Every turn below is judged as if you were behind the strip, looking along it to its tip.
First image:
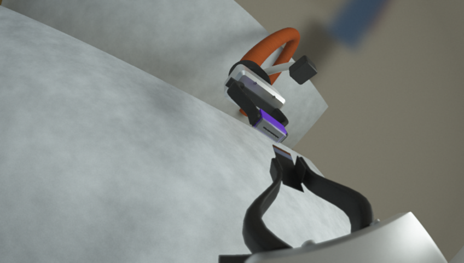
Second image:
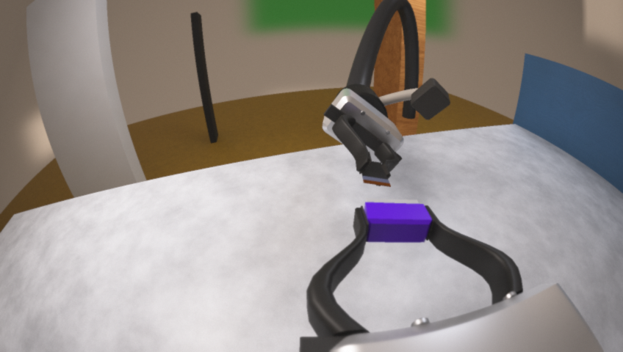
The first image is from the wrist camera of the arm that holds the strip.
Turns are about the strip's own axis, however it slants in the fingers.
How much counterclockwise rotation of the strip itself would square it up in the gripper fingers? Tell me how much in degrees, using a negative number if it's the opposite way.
28
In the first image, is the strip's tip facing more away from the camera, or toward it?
Away
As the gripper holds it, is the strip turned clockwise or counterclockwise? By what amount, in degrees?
Clockwise, 28°
